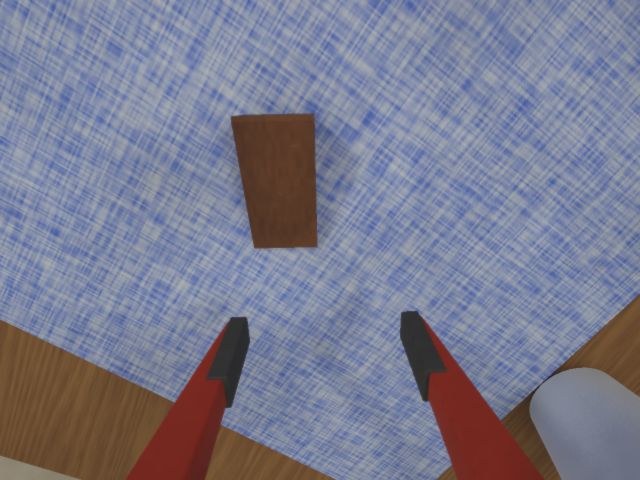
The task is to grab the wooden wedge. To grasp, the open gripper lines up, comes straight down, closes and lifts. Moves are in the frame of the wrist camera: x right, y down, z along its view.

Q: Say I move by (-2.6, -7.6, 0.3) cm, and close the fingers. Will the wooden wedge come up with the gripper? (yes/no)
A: yes
